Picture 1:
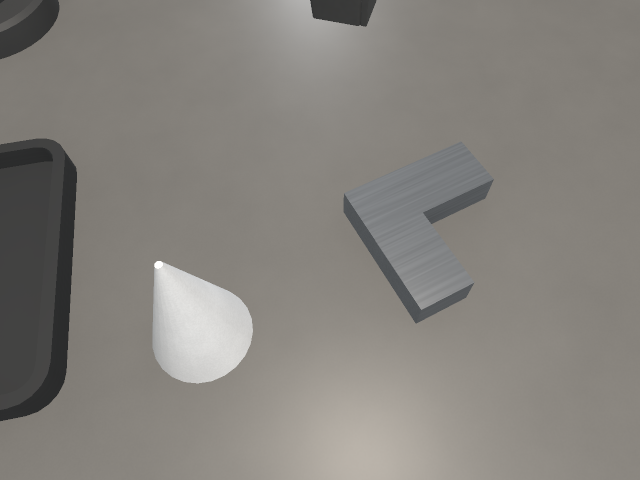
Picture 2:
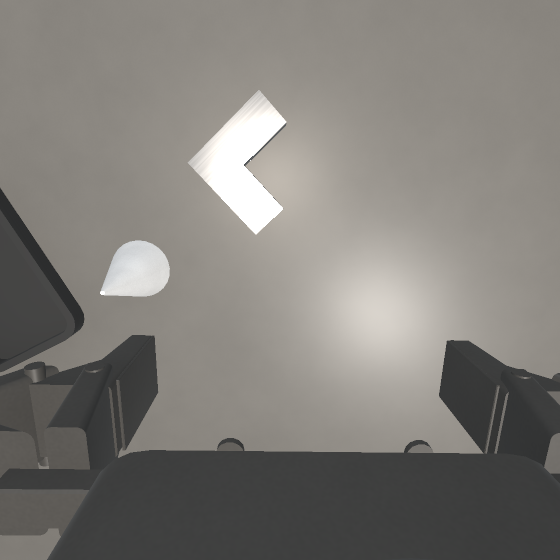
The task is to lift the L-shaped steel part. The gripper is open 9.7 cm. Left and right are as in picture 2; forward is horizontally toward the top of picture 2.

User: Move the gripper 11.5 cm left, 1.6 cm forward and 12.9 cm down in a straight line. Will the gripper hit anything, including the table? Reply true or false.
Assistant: false
